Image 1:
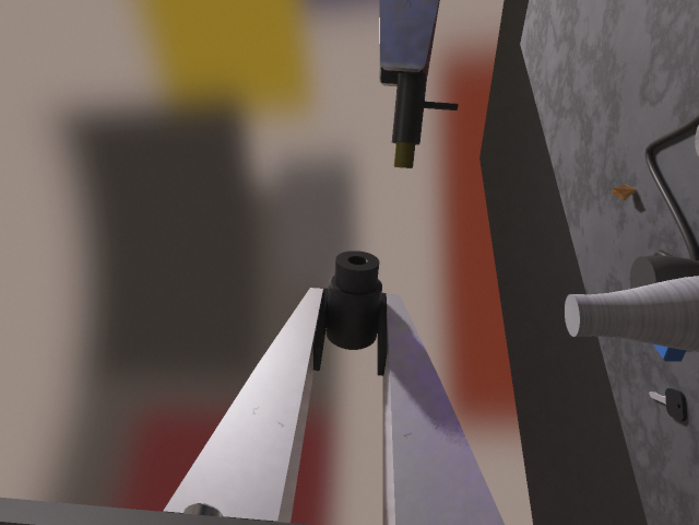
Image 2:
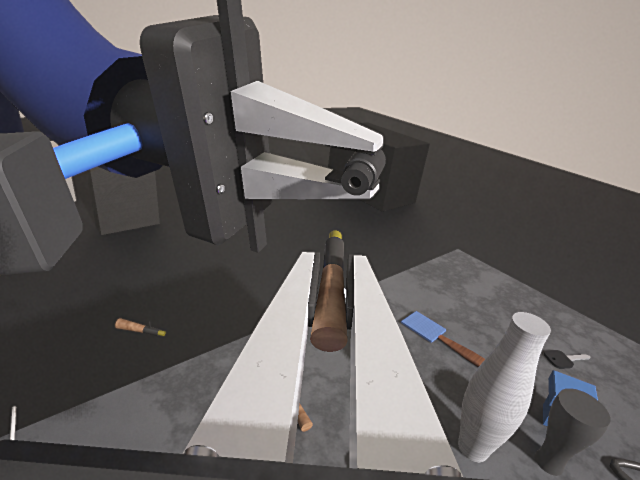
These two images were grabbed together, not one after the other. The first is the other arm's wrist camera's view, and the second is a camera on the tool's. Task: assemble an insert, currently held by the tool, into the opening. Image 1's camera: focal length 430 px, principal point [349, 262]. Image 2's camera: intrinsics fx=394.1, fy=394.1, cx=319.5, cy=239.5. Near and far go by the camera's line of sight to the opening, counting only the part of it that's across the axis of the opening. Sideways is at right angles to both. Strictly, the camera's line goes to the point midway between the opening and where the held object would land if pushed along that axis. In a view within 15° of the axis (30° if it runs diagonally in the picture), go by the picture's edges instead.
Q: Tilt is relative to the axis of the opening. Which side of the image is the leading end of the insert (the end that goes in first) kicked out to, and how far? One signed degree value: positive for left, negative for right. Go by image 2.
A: 14.8°

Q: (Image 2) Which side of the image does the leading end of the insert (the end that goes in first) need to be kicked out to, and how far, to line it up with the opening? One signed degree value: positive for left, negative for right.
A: -14.8°

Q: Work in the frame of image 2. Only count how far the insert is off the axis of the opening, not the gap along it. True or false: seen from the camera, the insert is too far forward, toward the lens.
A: False
